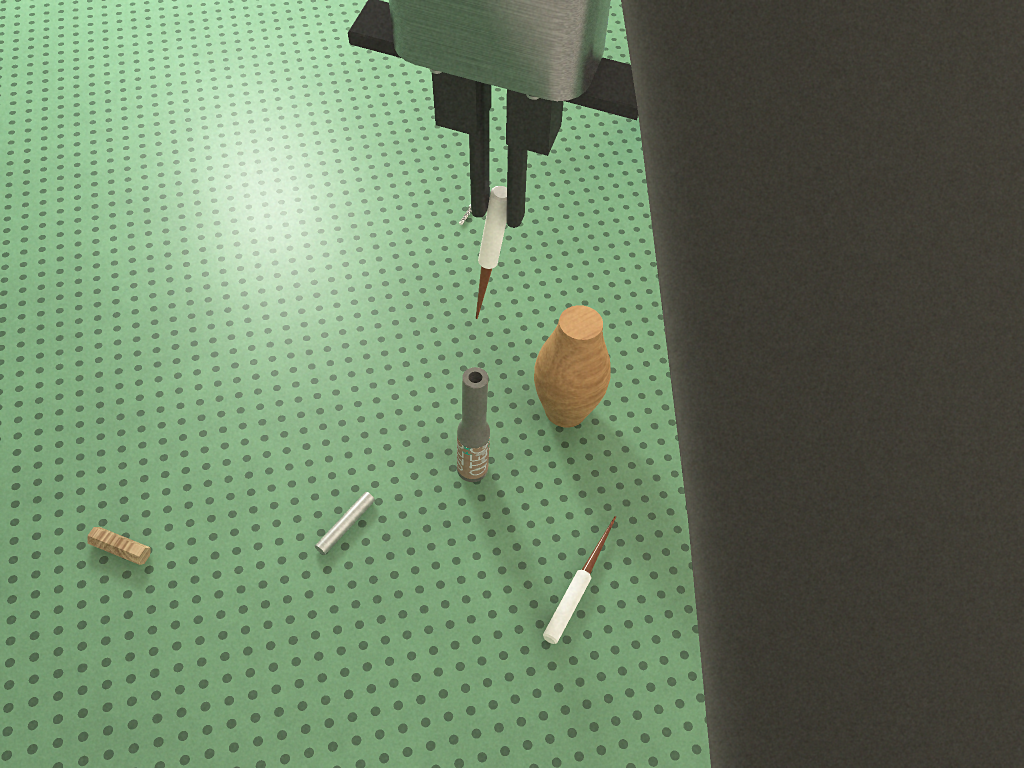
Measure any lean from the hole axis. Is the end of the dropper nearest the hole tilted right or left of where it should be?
left
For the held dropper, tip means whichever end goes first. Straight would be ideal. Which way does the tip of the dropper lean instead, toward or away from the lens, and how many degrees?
Away from the lens, 2°
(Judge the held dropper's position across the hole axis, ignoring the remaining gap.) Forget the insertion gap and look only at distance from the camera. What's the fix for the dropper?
Move it toward the camera.
